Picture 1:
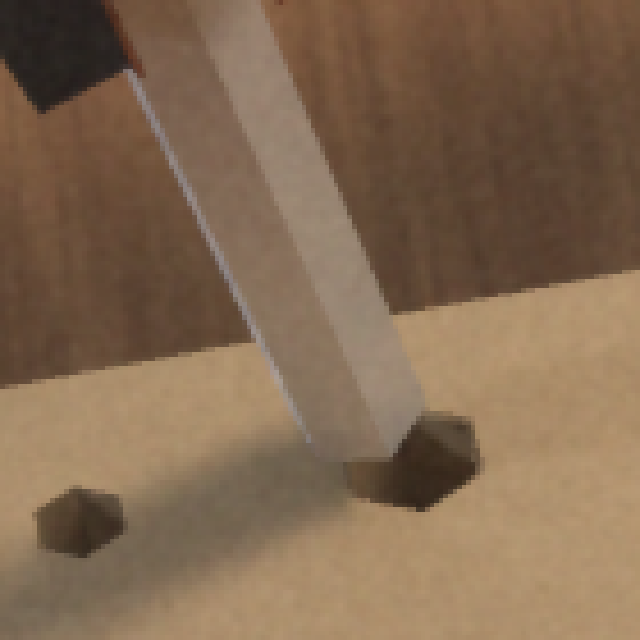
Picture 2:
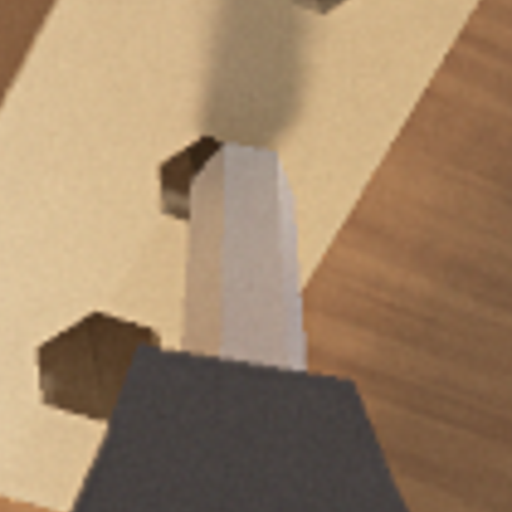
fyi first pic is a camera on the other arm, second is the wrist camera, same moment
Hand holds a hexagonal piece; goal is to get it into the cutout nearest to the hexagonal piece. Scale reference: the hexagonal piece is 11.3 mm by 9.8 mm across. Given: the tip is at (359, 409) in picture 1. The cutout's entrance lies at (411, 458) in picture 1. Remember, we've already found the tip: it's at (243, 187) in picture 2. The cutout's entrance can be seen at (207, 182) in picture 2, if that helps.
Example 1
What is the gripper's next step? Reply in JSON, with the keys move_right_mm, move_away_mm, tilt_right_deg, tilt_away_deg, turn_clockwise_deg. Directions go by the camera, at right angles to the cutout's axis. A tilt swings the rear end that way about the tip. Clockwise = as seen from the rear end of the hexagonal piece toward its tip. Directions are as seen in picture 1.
{"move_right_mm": 3.4, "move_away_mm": -1.8, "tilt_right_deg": 6, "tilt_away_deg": 15, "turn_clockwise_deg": 17}
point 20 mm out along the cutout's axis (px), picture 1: (378, 283)
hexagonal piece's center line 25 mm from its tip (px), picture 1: (289, 253)
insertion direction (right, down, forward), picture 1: [0.00, 0.66, 0.75]
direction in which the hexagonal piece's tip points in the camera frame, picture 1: [0.04, 0.43, 0.90]
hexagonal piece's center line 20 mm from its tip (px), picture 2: (243, 260)
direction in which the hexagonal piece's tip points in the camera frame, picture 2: [0.02, -0.25, 0.97]
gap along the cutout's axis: 4.9 mm
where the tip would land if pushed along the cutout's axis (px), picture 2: (235, 163)
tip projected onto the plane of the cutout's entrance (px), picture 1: (367, 450)

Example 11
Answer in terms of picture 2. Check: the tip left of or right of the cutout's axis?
right

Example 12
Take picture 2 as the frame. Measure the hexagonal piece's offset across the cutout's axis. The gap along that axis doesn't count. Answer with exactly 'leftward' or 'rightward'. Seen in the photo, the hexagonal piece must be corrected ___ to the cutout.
leftward
